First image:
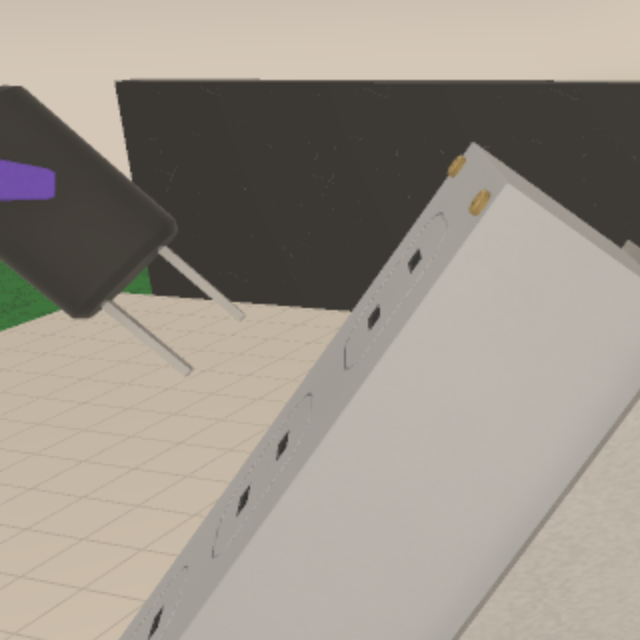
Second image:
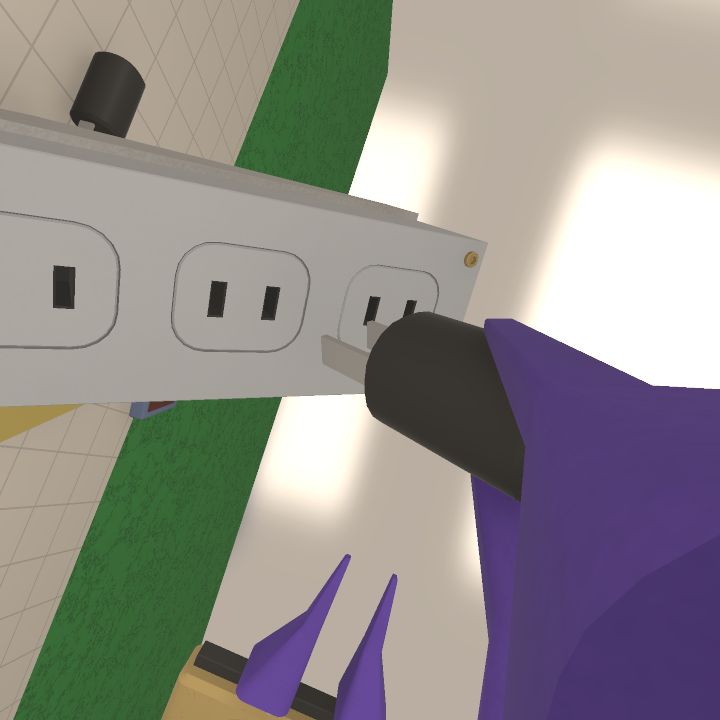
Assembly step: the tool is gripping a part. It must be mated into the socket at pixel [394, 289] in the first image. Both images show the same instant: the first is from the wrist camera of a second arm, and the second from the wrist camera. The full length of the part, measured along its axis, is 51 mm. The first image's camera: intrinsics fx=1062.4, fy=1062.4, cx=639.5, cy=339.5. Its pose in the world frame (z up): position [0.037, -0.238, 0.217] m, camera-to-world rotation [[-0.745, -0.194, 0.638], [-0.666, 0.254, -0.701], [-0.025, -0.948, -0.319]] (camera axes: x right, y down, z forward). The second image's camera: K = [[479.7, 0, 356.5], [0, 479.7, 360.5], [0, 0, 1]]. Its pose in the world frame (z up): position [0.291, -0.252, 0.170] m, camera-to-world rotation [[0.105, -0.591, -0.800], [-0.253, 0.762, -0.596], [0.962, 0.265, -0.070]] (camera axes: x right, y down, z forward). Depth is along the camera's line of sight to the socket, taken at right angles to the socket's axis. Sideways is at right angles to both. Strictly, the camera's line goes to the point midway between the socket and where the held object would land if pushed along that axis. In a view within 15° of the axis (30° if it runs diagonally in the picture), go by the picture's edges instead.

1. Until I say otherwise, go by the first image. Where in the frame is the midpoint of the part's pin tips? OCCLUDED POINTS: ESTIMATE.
(217, 345)

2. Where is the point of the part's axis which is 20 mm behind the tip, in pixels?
(122, 265)

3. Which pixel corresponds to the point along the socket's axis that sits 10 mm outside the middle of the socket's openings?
(345, 258)

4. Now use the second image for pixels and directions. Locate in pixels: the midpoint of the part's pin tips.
(346, 341)

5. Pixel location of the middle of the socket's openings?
(390, 312)

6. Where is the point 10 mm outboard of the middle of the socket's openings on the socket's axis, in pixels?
(411, 325)

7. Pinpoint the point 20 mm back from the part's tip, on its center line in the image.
(412, 369)

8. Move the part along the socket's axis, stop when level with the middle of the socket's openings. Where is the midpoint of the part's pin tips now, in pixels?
(309, 311)

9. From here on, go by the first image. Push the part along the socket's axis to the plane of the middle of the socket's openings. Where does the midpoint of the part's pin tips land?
(315, 401)

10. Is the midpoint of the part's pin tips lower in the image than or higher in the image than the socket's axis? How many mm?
24 mm lower

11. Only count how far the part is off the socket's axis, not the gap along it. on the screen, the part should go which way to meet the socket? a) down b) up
b

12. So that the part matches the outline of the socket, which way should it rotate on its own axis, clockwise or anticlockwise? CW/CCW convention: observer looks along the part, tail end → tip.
Clockwise

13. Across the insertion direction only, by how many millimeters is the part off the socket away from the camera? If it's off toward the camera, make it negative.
+5 mm

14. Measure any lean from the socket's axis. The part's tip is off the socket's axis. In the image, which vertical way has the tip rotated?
Down

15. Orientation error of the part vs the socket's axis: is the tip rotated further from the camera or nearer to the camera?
Nearer
